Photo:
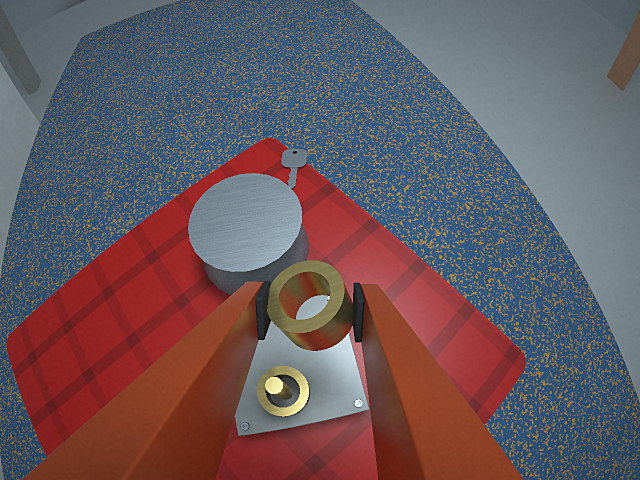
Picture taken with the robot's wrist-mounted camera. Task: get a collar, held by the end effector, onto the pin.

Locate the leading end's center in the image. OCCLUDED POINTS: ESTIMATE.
(318, 316)
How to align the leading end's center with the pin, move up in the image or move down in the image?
down
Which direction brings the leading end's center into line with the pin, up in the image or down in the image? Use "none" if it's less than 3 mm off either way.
down
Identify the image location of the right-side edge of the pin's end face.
(282, 385)
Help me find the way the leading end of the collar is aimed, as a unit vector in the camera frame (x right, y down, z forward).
[0.30, 0.61, 0.73]
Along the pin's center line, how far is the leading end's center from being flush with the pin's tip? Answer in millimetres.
Unclear when looking along the axis: probably 22 to 38 mm. A side view would settle it.
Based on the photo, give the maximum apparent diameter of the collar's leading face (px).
73 px
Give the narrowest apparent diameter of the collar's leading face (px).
63 px
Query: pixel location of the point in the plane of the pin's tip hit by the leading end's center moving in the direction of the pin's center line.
(319, 333)
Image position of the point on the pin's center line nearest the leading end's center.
(263, 378)
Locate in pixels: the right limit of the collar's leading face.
(354, 311)
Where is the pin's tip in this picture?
(274, 385)
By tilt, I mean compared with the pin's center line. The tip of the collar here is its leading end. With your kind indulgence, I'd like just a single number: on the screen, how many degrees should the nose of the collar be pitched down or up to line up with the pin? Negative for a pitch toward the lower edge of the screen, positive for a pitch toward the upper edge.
+9°
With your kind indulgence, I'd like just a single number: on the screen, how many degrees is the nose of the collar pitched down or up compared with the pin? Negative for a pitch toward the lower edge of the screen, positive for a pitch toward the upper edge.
-9°
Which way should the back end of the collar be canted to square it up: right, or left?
It should be canted right.
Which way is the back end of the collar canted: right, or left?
It's canted left.
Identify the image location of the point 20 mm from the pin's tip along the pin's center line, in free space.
(266, 380)
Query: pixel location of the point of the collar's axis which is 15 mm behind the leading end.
(306, 298)
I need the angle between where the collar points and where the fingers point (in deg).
53 degrees
